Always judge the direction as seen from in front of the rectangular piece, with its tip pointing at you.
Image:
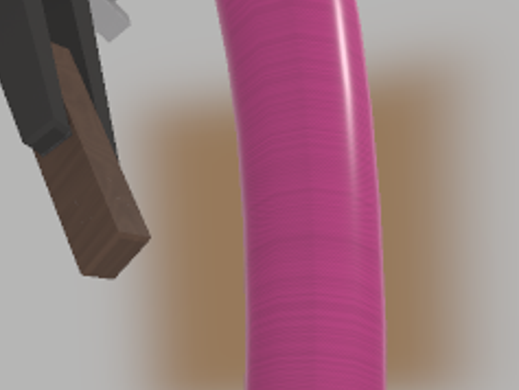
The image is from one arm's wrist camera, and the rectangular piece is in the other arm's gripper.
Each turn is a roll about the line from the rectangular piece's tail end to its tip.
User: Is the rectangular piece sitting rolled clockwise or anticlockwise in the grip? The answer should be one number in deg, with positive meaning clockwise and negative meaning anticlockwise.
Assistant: -16
